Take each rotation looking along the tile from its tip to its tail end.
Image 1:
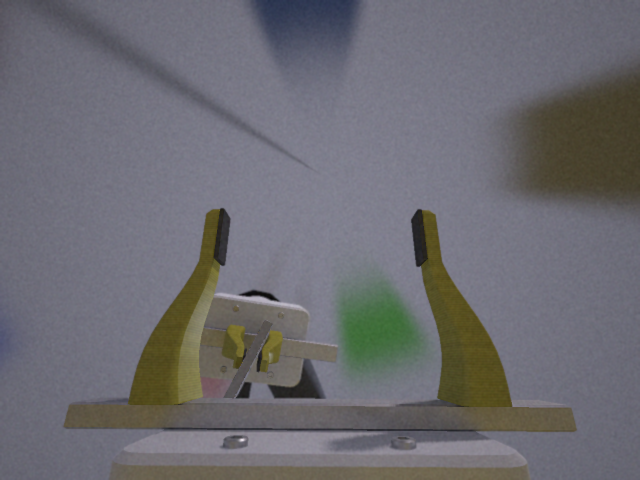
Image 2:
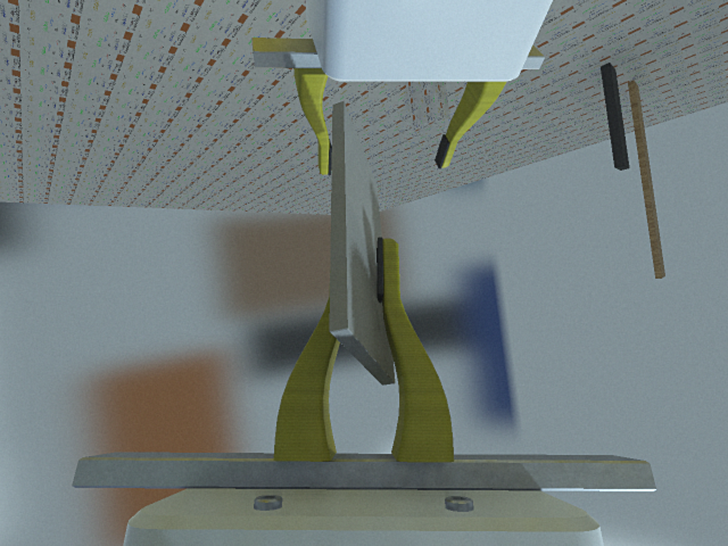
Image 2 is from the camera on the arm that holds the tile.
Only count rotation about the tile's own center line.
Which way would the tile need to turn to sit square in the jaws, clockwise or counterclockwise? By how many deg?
Counterclockwise, 19°
